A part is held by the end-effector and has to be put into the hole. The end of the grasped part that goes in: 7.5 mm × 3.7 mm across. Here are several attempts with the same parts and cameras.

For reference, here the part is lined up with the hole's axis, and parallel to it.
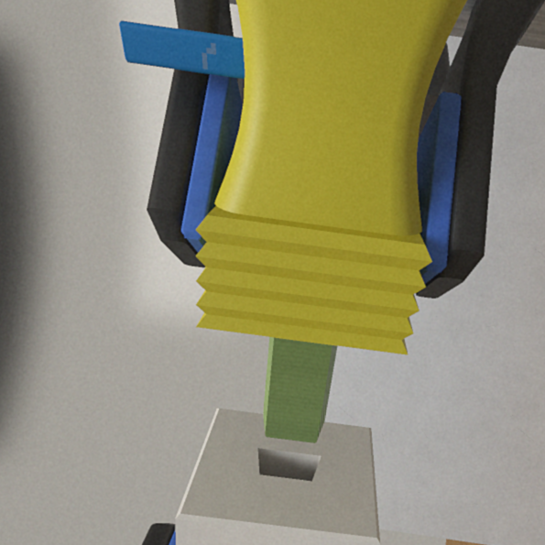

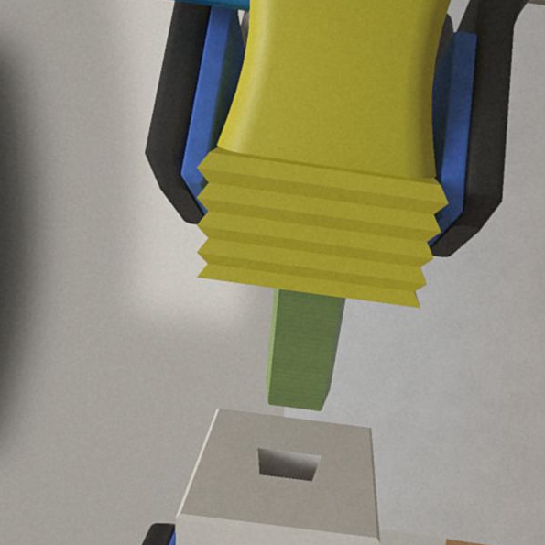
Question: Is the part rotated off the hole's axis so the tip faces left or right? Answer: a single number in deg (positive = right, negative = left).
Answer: 0
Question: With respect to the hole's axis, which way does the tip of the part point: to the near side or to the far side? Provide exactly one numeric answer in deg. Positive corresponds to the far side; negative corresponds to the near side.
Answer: 0
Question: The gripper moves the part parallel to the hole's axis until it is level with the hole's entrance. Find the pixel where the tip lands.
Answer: [287, 464]

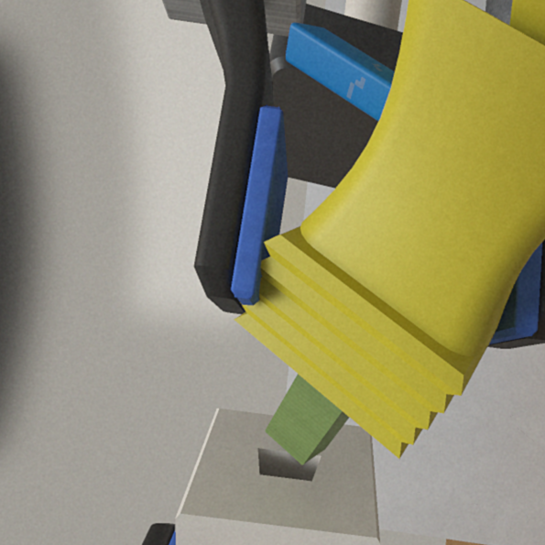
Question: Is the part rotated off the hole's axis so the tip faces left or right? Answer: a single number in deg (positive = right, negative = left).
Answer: -16
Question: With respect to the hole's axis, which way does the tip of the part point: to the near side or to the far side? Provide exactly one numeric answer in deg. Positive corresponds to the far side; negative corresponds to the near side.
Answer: 12
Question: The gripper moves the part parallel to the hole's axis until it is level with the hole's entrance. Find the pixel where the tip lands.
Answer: [288, 463]

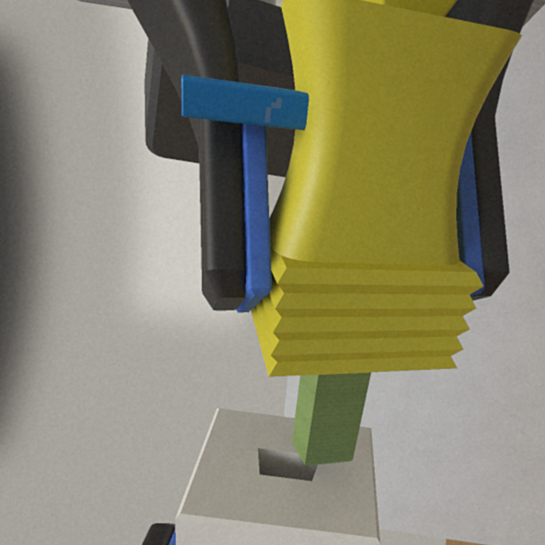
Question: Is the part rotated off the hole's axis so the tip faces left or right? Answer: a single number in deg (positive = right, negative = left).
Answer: 0
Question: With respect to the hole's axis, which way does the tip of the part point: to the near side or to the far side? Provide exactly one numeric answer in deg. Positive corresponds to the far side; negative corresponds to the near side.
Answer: -1
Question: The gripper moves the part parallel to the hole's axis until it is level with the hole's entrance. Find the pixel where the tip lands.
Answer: [321, 468]

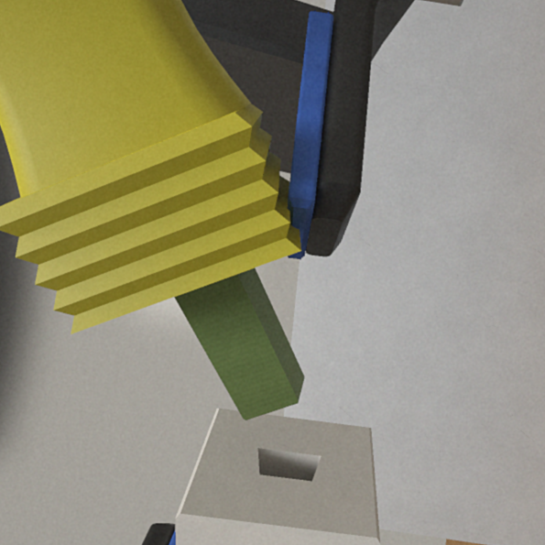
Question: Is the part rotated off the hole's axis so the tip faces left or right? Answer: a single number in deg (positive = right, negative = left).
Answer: 27
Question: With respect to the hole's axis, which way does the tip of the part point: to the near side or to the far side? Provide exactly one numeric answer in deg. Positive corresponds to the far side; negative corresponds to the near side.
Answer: 1
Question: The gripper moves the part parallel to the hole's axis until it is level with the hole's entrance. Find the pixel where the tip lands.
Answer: [264, 485]

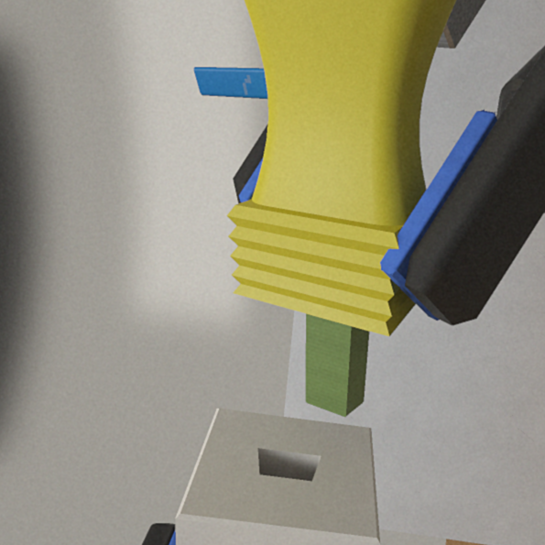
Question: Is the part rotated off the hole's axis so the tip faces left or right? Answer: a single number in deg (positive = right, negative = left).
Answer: 6
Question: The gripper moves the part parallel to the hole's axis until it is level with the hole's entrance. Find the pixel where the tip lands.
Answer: [327, 430]
